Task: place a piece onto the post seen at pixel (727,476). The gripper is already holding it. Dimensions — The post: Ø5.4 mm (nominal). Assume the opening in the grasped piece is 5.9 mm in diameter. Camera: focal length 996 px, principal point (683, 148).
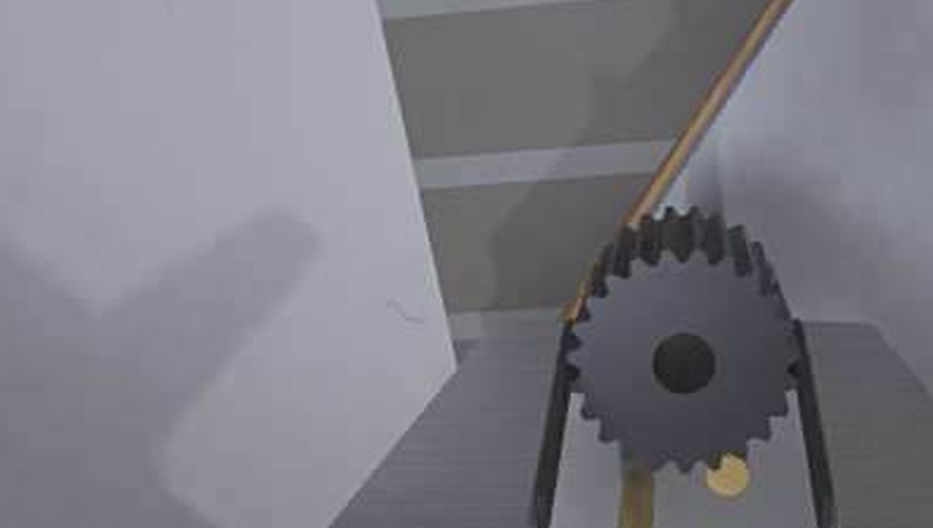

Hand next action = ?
Swing the piece's tail end 3 degrees away from the viewer, pivoting on its leading end. Move the piece 4 mm to the right and 27 mm away from the viewer. Then guide it straight on.
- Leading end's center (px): (683, 298)
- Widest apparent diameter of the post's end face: 42 px
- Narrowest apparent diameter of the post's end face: 39 px
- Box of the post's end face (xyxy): [706, 456, 748, 495]
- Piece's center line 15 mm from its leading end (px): (683, 339)
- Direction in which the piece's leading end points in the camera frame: [0.00, -0.13, 0.99]
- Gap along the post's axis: 8 mm
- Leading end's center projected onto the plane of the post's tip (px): (683, 275)
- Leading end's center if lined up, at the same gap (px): (730, 511)
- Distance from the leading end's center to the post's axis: 27 mm
